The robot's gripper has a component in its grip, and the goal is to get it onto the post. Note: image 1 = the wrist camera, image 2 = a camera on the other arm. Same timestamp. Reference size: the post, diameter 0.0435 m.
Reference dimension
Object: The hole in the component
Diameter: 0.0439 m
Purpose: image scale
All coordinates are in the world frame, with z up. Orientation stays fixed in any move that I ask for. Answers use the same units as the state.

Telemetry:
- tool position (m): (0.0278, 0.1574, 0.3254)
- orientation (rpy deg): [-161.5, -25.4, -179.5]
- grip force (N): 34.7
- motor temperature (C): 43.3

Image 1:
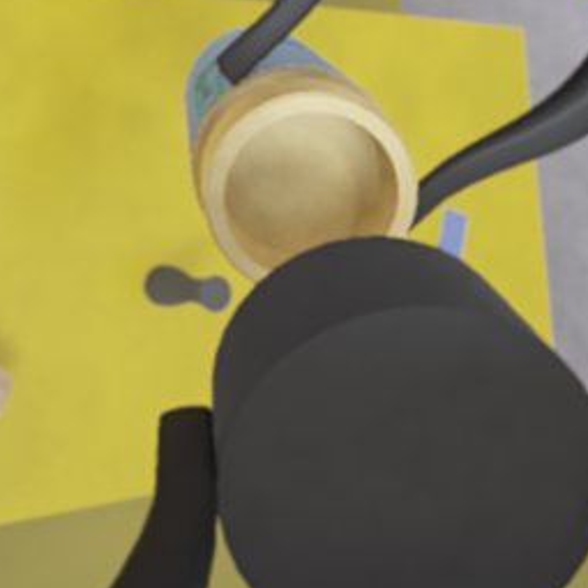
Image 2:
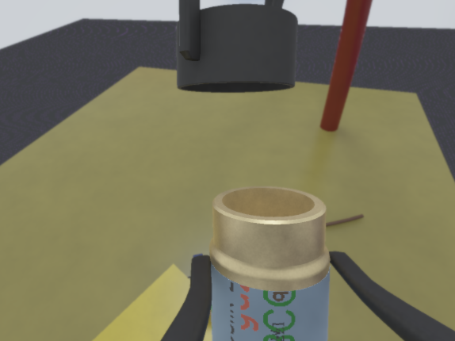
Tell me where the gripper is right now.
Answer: (0.0278, 0.1574, 0.3254)
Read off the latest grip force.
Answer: 34.7 N
